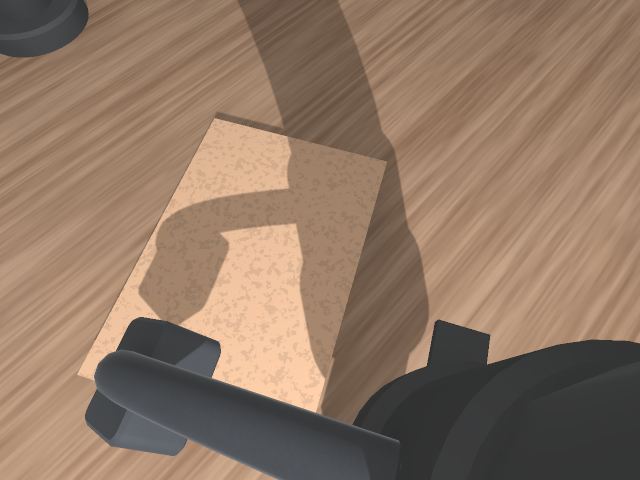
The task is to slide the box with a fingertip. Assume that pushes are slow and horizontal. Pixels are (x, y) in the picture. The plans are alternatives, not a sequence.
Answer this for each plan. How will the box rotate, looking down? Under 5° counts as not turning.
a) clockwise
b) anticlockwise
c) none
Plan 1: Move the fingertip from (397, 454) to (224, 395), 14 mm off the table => a
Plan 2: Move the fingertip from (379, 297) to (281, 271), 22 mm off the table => c
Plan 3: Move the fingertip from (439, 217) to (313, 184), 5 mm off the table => b
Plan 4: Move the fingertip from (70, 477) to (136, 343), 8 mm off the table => a
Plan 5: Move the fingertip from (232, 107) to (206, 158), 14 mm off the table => b
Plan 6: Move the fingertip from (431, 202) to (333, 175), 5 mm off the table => b
